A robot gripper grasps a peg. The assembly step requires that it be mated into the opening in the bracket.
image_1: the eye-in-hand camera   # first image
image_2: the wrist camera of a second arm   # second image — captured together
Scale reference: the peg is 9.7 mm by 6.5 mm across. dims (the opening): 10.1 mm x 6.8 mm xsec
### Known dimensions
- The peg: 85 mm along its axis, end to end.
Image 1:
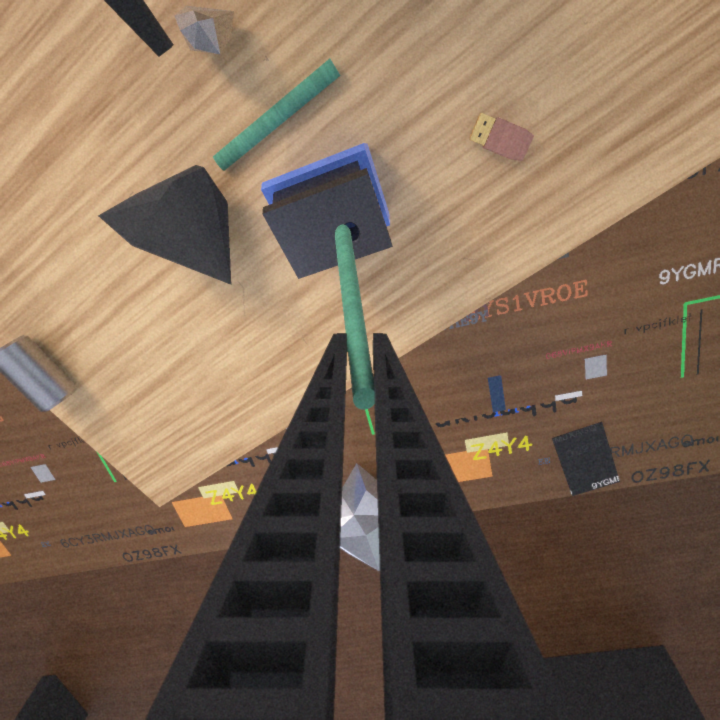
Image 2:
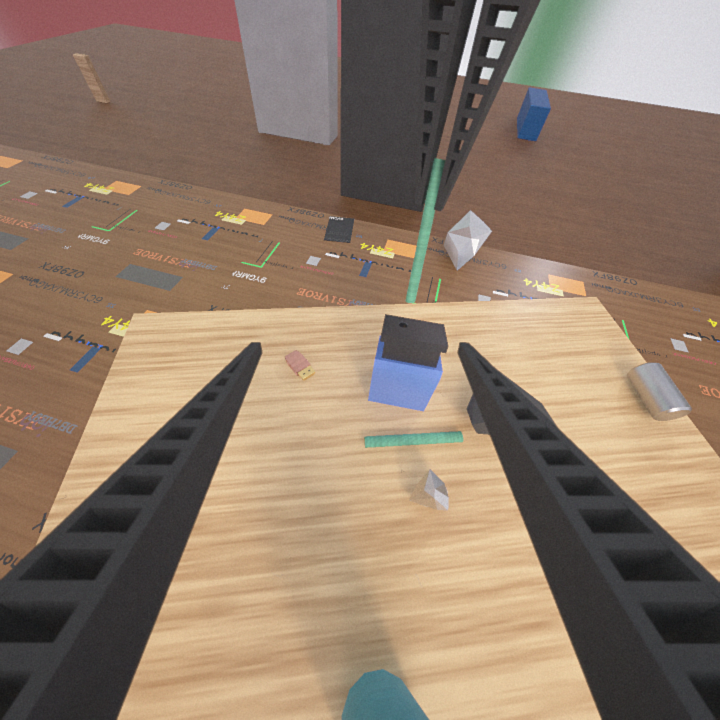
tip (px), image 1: (342, 235)
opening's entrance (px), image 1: (351, 232)
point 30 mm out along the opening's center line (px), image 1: (356, 270)
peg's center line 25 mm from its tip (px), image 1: (347, 272)
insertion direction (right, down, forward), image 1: [-0.09, -0.73, 0.68]
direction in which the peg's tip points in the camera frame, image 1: [-0.10, -0.72, 0.68]
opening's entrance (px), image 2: (403, 324)
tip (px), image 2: (410, 300)
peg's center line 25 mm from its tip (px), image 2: (417, 265)
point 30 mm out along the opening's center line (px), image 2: (411, 288)
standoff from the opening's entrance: 26 mm
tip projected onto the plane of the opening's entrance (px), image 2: (403, 333)
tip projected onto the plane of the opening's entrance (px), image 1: (339, 203)
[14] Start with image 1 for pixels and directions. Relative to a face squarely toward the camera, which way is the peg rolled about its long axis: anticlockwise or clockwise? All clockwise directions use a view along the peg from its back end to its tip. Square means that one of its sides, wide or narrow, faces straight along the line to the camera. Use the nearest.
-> clockwise
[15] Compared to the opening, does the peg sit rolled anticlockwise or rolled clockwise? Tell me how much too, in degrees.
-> 19° clockwise
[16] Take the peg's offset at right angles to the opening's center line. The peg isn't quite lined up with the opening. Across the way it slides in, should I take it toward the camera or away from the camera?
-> away
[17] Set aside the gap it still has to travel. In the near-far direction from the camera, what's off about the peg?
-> It's too near the camera.
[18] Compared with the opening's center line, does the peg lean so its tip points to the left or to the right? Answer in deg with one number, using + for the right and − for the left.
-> -1
